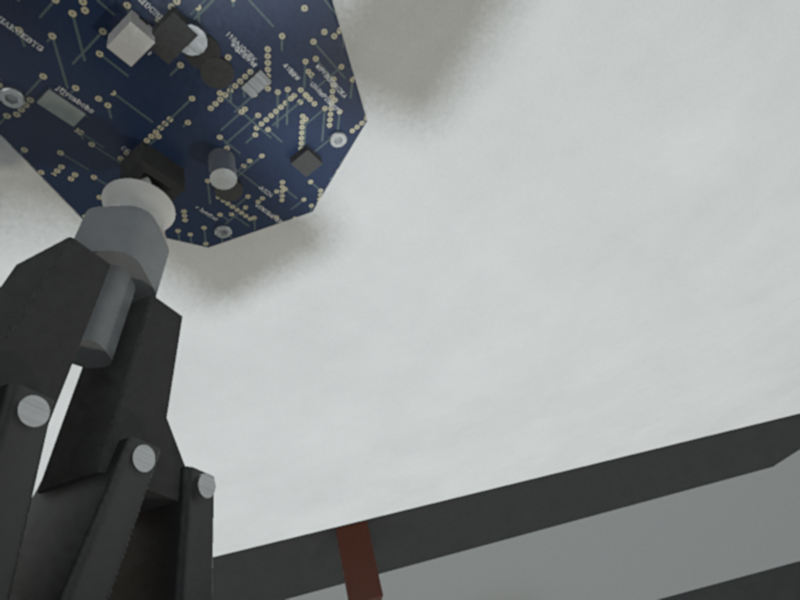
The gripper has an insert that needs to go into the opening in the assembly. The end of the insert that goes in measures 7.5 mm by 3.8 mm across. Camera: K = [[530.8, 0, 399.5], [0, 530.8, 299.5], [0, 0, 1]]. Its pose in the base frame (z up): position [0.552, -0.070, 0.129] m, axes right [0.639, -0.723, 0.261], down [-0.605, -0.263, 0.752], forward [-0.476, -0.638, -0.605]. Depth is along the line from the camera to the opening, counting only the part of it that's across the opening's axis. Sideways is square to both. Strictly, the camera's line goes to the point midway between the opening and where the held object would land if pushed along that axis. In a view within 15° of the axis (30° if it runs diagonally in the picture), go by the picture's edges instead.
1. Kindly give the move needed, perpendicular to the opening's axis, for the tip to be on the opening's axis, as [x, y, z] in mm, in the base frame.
[-1.4, -2.1, 0.0]
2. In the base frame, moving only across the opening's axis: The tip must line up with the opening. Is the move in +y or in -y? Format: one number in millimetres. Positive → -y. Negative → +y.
2
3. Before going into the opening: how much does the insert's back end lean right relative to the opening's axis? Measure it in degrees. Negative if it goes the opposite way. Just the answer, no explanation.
-11
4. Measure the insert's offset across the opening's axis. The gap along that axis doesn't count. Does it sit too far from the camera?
No.
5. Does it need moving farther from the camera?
Yes.
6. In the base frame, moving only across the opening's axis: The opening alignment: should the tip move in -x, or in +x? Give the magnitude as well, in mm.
-x, 1 mm
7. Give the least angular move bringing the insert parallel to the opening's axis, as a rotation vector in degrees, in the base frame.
[9, 7, 0]
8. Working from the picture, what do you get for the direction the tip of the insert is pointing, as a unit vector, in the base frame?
[0.11, -0.16, -0.98]
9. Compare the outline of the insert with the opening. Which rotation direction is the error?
Clockwise
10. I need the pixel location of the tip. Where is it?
(146, 187)
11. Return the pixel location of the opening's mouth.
(152, 185)
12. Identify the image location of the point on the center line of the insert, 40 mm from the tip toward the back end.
(97, 318)
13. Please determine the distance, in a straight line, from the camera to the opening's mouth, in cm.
14.9 cm
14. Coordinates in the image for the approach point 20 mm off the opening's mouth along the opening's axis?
(151, 240)
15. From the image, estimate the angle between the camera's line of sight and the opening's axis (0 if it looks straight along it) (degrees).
38 deg
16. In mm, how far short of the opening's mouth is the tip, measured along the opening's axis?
4 mm
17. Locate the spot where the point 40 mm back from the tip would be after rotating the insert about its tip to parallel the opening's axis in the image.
(140, 315)
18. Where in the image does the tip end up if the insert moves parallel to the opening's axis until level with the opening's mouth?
(146, 178)
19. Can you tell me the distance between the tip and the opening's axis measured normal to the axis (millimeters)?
3 mm
